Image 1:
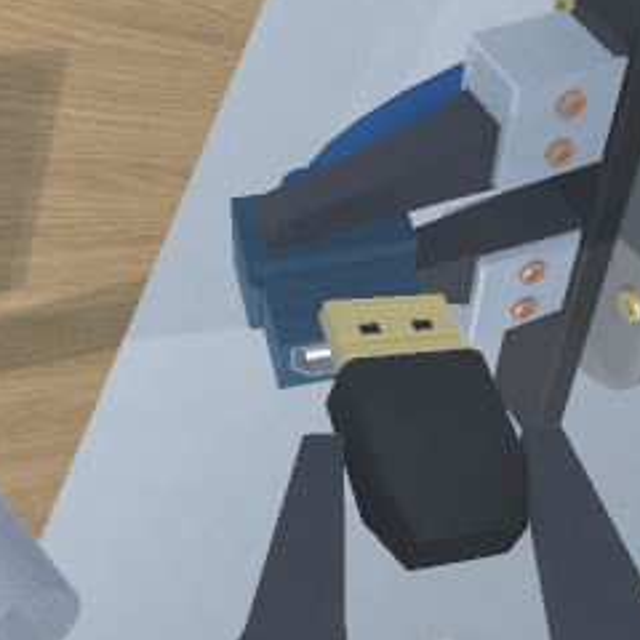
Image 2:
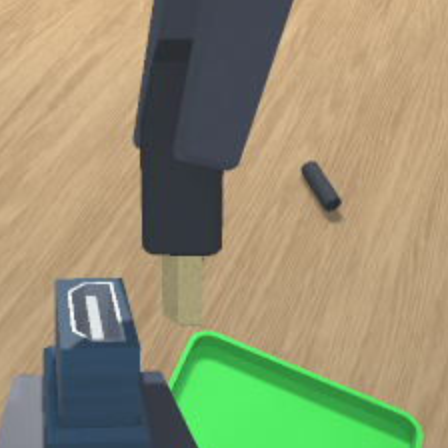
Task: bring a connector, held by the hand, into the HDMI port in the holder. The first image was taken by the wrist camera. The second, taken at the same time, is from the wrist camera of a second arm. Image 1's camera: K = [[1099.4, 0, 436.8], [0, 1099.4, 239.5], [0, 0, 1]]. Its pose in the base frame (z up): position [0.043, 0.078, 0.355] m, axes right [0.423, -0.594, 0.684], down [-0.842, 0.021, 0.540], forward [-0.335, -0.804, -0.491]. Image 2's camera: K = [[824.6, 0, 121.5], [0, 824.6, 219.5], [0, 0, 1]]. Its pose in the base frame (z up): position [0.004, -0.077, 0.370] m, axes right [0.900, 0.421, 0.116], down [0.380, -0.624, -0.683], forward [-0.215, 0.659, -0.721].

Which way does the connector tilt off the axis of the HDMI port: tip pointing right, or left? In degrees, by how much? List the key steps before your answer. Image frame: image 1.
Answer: Tip at (379, 308)
20 mm back along its center line: (436, 464)
If it were straight, that would be at (431, 459)
The difference has a component of 3.8 px right
At about 10.1 px/mm, that's 3.8 / 10.1 = 0.4 mm
Its rear end leans asin(0.4 / 20) = 1° that way, so its tip points left
So: 1 degree left
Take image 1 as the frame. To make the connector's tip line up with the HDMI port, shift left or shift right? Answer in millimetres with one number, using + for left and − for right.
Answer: 4.2
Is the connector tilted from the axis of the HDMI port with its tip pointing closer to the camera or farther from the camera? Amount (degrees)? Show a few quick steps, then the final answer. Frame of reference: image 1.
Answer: If it were straight, the connector would be seen about 52° from end-on
It's seen about 56° from end-on
Its rear end leans 56 - 52 = 4° farther from the camera, so its tip points closer to the camera
So: 4 degrees closer
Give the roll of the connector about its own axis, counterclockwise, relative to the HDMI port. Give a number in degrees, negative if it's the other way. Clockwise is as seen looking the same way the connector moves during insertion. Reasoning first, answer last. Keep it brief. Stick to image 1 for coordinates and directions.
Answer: Across its tip, its midline runs from (319, 312) to (435, 305)
Matched to the HDMI port, that would run from (317, 320) to (438, 297)
So it's rolled about 12° clockwise
So: -12
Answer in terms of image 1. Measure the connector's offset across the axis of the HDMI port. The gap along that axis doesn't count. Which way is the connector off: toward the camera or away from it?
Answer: Toward the camera, 9.7 mm.
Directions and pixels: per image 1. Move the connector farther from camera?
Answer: Yes
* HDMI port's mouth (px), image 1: (354, 353)
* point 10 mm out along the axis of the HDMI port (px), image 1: (376, 421)
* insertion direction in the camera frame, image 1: [-0.29, -0.70, 0.65]
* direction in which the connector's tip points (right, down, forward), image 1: [-0.32, -0.74, 0.59]
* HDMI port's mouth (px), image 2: (94, 310)
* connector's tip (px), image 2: (183, 296)
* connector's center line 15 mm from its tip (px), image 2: (183, 177)
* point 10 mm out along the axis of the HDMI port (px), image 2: (96, 232)
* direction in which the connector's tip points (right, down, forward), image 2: [0.03, 0.92, 0.39]
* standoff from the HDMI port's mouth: 2.4 mm
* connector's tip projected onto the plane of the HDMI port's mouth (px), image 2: (182, 314)
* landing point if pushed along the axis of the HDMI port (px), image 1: (373, 292)
